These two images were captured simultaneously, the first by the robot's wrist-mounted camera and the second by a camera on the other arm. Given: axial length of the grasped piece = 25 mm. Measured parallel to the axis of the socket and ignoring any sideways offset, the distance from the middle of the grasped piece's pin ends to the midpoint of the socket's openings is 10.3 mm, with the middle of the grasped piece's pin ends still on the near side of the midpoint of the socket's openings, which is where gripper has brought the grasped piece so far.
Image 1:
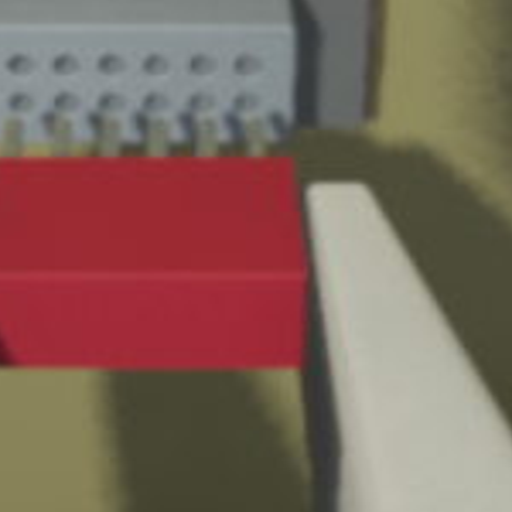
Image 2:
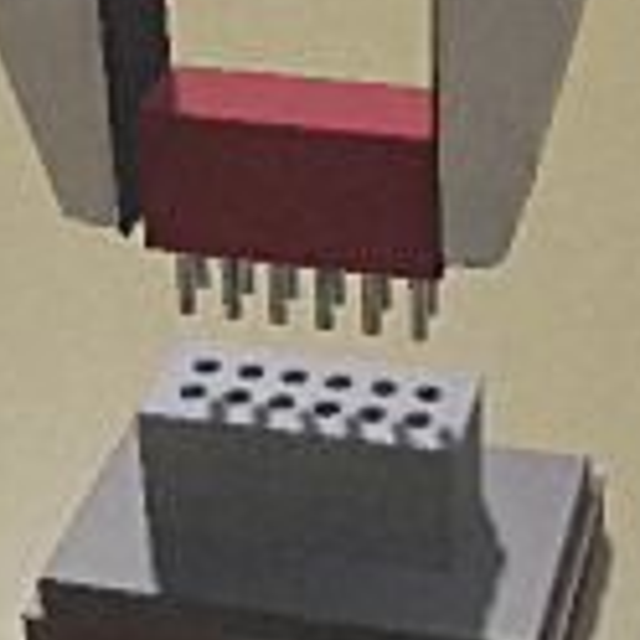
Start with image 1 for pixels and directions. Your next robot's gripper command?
It's lined up and straight, so slide it straight in.
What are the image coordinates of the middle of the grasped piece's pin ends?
(134, 144)
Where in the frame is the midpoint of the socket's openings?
(134, 86)
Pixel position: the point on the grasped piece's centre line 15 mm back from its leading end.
(134, 246)
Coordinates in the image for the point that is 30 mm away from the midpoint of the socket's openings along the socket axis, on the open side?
(133, 285)
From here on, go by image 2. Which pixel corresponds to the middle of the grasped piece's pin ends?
(308, 310)
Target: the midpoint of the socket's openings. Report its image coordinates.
(310, 392)
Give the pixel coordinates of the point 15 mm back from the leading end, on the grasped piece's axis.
(303, 187)
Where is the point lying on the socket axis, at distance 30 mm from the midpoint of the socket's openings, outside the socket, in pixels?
(300, 148)
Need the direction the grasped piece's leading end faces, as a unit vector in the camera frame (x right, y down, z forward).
[0.02, 0.82, 0.58]
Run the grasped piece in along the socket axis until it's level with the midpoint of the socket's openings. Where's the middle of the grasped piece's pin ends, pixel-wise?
(311, 390)
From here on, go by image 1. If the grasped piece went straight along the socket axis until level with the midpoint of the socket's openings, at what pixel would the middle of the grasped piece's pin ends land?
(134, 83)
